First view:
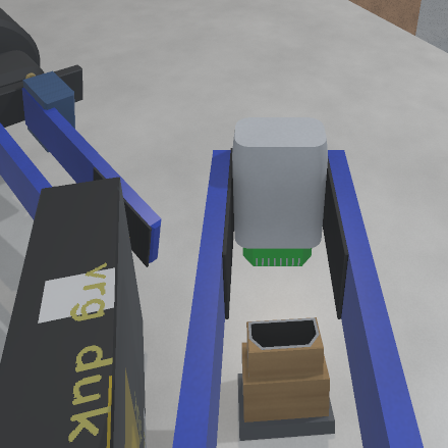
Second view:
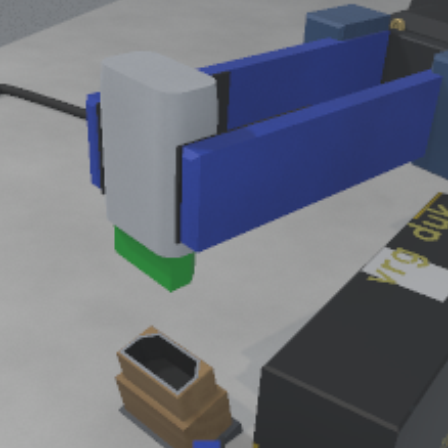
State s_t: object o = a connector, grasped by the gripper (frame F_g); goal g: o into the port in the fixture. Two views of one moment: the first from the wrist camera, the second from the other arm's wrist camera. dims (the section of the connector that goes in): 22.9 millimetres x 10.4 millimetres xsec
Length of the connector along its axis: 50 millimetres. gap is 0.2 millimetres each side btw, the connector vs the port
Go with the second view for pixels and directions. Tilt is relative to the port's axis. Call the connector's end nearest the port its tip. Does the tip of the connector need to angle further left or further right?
Further right
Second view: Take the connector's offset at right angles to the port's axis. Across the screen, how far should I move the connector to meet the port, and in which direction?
5 mm to the left
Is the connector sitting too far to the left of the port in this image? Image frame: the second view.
No
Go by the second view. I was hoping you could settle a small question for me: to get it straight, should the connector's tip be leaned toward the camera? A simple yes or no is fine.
No
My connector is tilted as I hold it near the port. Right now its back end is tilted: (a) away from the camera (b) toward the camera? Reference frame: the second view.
a
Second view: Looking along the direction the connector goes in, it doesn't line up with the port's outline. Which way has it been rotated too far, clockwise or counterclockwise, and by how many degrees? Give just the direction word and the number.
clockwise 4
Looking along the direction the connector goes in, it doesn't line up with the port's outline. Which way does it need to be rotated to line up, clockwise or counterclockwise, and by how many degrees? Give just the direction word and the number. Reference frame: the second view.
counterclockwise 4
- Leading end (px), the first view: (277, 253)
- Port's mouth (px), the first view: (283, 333)
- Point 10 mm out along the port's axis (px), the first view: (283, 310)
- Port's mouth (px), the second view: (163, 359)
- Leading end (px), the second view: (158, 265)
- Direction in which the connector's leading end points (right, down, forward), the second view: [-0.06, 0.81, 0.59]
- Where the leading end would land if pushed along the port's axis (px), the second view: (179, 356)
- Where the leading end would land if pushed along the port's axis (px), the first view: (277, 342)
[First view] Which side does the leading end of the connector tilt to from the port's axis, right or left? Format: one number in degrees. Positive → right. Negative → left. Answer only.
-1
